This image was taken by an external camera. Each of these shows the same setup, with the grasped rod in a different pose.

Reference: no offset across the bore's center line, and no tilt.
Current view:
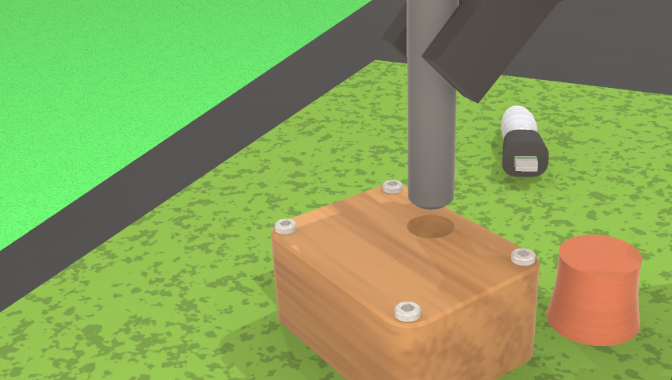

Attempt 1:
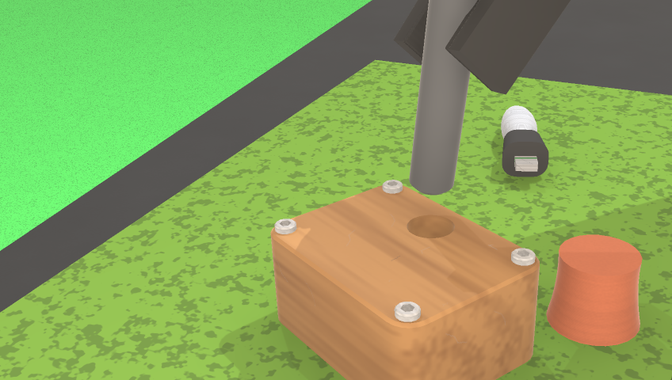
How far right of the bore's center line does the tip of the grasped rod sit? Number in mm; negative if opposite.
-0.1
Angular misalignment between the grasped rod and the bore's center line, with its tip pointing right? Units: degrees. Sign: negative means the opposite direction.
-5.6
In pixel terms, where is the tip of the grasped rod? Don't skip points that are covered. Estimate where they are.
(430, 185)
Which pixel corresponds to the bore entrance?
(430, 226)
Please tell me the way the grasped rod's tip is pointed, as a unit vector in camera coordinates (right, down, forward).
[-0.04, 0.82, 0.57]
